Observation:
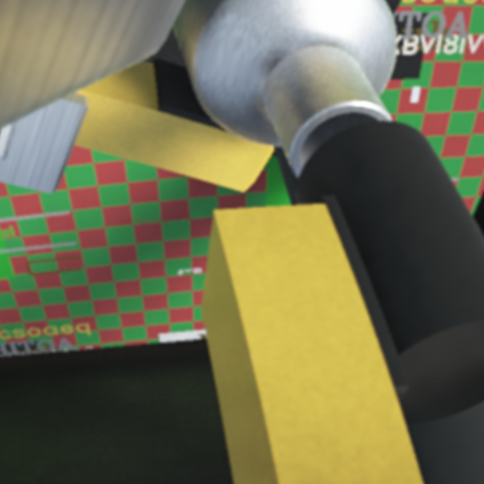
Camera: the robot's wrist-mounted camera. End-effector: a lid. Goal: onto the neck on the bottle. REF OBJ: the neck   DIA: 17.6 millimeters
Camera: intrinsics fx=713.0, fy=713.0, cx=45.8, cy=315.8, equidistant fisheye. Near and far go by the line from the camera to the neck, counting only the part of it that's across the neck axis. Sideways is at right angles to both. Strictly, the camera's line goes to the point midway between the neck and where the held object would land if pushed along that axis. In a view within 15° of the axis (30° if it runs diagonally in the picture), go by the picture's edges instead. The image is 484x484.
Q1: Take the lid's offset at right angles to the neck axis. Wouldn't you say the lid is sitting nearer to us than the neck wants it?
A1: Yes

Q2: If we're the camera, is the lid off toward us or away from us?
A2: toward us

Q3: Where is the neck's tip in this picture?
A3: [344, 150]

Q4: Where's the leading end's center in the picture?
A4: [365, 179]

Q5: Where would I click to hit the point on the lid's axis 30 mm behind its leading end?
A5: [446, 362]

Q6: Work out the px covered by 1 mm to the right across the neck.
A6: 6.4

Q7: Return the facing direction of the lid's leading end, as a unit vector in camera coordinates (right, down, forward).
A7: [-0.03, -0.79, 0.61]

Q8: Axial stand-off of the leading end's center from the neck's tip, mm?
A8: 11.2 mm

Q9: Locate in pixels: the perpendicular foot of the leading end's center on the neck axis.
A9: [369, 200]

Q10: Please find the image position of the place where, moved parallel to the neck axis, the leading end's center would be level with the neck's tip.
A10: [340, 128]
